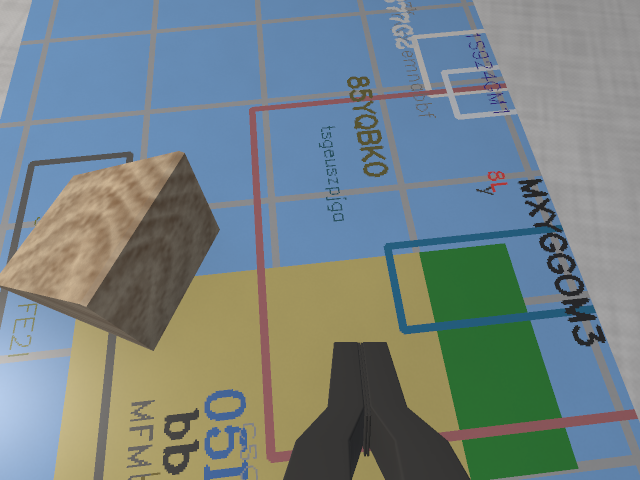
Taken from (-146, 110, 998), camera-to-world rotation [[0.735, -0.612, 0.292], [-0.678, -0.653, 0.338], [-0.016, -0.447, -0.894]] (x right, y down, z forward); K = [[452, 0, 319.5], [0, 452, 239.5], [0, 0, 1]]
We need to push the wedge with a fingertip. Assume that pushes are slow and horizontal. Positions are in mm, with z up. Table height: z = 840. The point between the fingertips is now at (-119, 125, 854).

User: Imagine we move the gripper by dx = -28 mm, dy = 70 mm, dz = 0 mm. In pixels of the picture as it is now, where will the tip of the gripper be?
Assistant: (159, 267)

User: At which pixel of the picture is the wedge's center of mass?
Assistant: (115, 246)

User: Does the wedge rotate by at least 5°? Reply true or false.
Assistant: false

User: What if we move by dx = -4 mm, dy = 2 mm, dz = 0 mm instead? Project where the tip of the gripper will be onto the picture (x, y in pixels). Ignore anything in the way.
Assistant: (346, 363)

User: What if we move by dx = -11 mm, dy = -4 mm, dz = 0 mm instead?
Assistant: (344, 395)

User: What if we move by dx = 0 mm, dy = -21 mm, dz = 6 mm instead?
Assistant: (413, 410)

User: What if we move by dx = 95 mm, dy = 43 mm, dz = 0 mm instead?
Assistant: (452, 121)

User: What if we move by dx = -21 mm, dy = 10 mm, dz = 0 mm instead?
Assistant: (288, 383)
